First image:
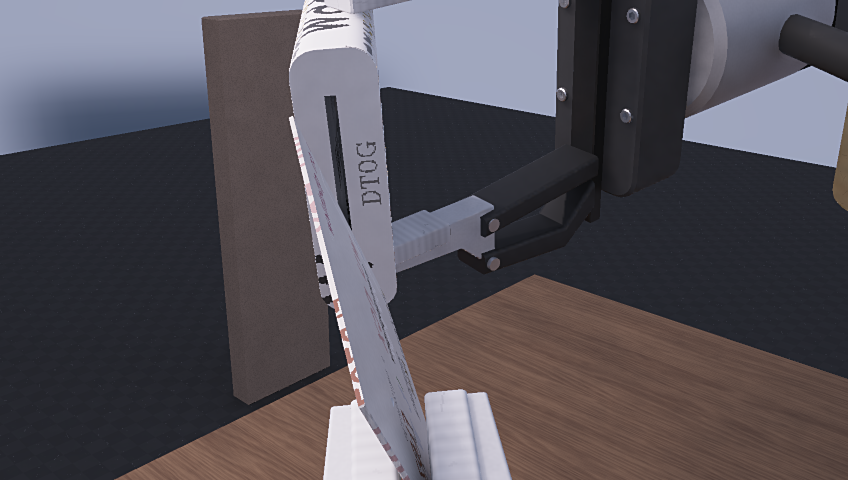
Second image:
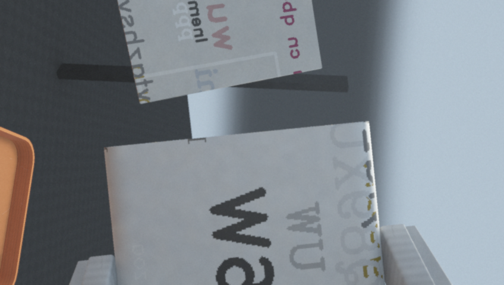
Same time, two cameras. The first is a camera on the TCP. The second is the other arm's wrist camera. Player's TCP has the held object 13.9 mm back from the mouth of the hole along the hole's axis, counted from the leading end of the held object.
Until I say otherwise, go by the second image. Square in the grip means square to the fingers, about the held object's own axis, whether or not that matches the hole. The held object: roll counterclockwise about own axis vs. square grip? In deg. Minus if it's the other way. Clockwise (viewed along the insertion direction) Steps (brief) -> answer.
Across its leading end, its midline runs from (145, 102) to (317, 69)
Square in the fingers, that would run from (145, 101) to (326, 68)
So it's rolled about 17° counterclockwise
Answer: +17

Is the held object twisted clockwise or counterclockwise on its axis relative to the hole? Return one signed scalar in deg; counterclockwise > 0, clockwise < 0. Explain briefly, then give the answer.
Across its leading end, its midline runs from (145, 102) to (317, 69)
Matched to the hole, that would run from (146, 101) to (326, 68)
So it's rolled about 17° counterclockwise
Answer: +17

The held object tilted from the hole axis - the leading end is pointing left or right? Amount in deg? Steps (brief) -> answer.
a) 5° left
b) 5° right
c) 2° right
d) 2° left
Leading end at (236, 85)
20 mm back along its center line: (223, 12)
If it were straight, that would be at (229, 14)
The difference has a component of 6.2 px left
At about 3.62 px/mm, that's 6.2 / 3.62 = 1.7 mm
Its tail end leans asin(1.7 / 20) = 5° that way, so its leading end points right
Answer: b

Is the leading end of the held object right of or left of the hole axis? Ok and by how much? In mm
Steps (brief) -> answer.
Leading end at (236, 85), hole at (225, 136)
Gap along the axis ≈ 13.9 mm
Pushed straight in, it lands at (241, 134)
Its miss has a component of 15.9 px right
Scale that way ≈ 3.58 px/mm
Offset = 15.9 / 3.58 = 4.4 mm
Answer: Right, 4.4 mm

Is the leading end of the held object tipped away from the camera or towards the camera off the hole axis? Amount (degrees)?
Away, 9°

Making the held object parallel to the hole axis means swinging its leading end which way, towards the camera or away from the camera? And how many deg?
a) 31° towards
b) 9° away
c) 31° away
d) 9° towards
d
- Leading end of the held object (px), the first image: (340, 213)
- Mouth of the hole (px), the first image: (343, 203)
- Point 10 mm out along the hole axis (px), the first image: (342, 222)
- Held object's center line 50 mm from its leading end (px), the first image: (382, 356)
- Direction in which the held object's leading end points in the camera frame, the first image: [-0.24, -0.54, 0.81]
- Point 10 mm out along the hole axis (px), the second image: (221, 100)
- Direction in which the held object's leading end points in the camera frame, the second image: [0.18, 0.97, 0.16]
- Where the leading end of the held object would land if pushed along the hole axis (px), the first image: (341, 186)
